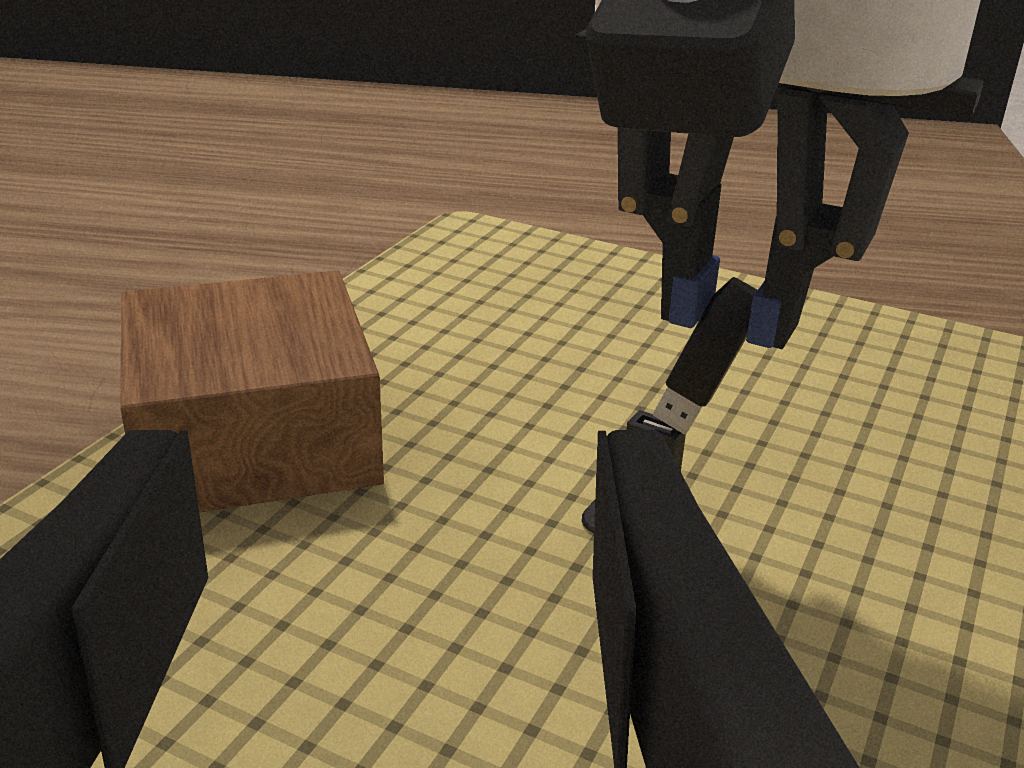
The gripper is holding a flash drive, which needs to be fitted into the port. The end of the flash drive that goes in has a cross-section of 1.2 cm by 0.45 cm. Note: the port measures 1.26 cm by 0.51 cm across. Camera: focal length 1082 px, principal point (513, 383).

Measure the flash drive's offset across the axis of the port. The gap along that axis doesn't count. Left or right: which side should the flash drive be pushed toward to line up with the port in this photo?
left

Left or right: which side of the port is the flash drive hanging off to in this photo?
right

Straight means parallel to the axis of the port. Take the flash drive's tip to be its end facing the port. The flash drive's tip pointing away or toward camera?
toward

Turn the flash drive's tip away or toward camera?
away

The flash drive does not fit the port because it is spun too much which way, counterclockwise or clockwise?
counterclockwise

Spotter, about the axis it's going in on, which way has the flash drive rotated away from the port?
Counterclockwise

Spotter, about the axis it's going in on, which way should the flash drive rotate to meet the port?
Clockwise

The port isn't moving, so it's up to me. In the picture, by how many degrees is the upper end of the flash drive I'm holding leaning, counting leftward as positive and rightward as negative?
-19.6°

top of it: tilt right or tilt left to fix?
left

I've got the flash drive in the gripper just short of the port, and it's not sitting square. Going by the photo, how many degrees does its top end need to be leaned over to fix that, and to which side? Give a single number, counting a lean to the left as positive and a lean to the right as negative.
19.6°

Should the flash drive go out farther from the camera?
Yes

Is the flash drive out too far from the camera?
No
